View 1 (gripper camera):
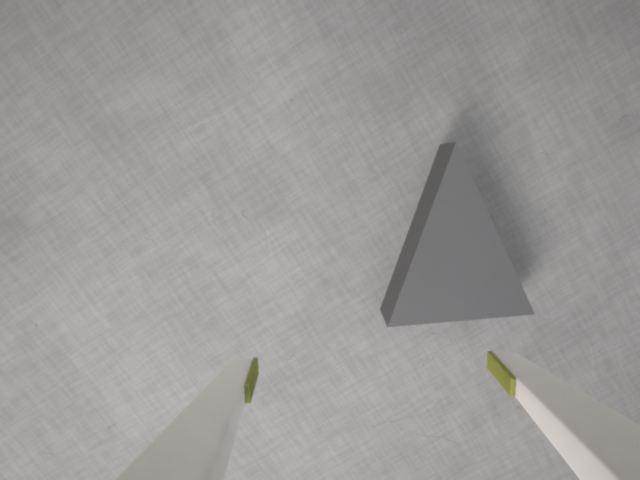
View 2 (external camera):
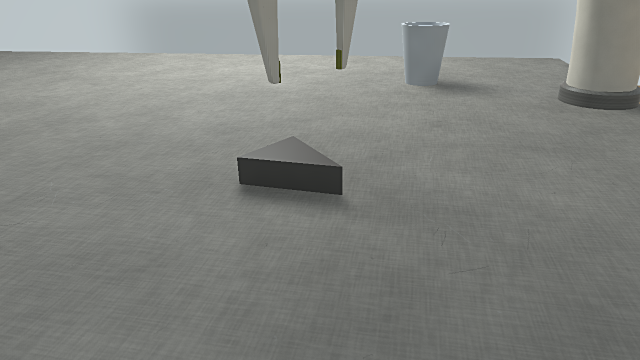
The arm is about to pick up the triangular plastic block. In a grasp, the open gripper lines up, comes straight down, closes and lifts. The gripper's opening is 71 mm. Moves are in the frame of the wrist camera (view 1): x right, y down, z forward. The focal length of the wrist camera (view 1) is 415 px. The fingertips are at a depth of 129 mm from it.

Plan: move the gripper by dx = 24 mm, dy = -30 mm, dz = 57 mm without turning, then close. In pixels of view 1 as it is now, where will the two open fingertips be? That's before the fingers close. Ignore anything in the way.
(331, 261) and (489, 256)

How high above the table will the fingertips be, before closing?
13 mm

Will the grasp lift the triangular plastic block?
No
